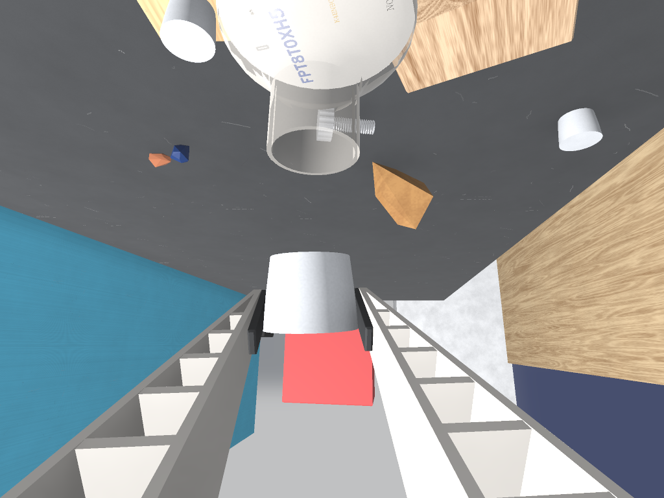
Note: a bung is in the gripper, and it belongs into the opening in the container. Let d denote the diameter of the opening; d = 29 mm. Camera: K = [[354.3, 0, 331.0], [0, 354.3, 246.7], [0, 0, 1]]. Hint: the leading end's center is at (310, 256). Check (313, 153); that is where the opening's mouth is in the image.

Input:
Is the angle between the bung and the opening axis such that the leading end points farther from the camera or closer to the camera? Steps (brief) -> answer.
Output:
If it were straight, the bung would be seen about 76° from end-on
It's seen about 83° from end-on
Its tail end leans 83 - 76 = 7° farther from the camera, so its leading end points closer to the camera
So: Closer
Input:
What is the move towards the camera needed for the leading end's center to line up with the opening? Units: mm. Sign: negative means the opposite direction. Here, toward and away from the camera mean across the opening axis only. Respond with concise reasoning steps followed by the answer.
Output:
Leading end at (310, 256), opening at (313, 153)
Gap along the axis ≈ 36.3 mm
Pushed straight in, it lands at (313, 157)
Its miss has a component of 4.2 px farther from the camera
Scale that way ≈ 1.45 px/mm
Offset = 4.2 / 1.45 = 2.9 mm
So: 2.9
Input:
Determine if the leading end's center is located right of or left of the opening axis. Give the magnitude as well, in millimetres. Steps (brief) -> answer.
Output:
Leading end at (310, 256), opening at (313, 153)
Gap along the axis ≈ 36.3 mm
Pushed straight in, it lands at (313, 157)
Its miss has a component of 0.2 px right
Scale that way ≈ 2.84 px/mm
Offset = 0.2 / 2.84 = 0.1 mm
So: Right, 0.1 mm
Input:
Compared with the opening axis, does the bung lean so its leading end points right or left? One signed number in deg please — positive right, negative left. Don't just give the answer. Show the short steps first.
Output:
Leading end at (310, 256)
20 mm back along its center line: (310, 318)
If it were straight, that would be at (308, 318)
The difference has a component of 2.8 px right
At about 3.15 px/mm, that's 2.8 / 3.15 = 0.9 mm
Its tail end leans asin(0.9 / 20) = 3° that way, so its leading end points left
So: -3
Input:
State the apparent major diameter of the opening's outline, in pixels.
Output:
84 px
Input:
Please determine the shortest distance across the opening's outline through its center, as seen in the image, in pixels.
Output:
43 px
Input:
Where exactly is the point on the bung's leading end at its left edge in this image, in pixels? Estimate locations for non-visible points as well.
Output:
(270, 257)
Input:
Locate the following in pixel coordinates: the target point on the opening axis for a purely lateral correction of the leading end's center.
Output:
(310, 254)
